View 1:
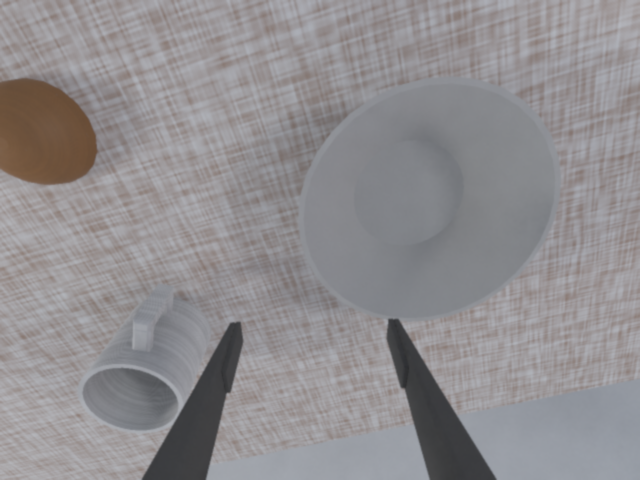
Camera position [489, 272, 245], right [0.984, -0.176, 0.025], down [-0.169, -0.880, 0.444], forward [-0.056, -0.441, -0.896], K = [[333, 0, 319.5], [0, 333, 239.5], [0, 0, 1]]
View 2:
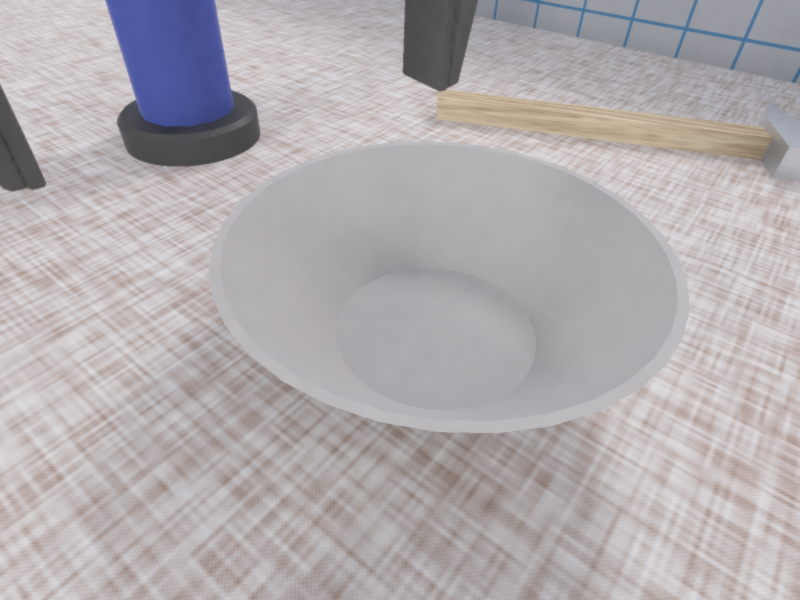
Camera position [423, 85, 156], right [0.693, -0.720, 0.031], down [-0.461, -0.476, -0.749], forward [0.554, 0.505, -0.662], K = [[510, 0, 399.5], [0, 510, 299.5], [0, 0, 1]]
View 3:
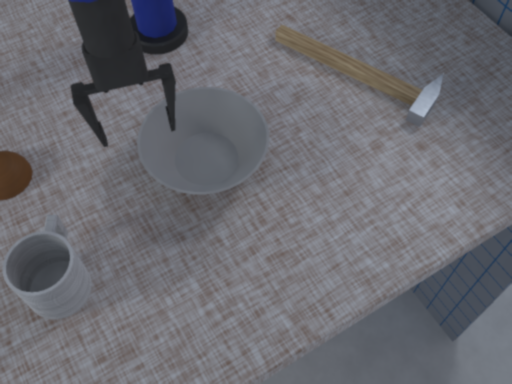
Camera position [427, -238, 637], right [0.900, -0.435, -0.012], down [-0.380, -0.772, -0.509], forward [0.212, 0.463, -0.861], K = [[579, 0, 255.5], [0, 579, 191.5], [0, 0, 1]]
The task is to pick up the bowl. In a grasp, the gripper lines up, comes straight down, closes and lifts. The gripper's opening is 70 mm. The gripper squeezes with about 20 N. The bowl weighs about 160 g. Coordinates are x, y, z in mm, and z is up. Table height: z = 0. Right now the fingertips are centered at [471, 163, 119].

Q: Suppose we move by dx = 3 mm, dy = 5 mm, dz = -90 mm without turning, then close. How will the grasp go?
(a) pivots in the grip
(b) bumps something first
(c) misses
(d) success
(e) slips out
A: a
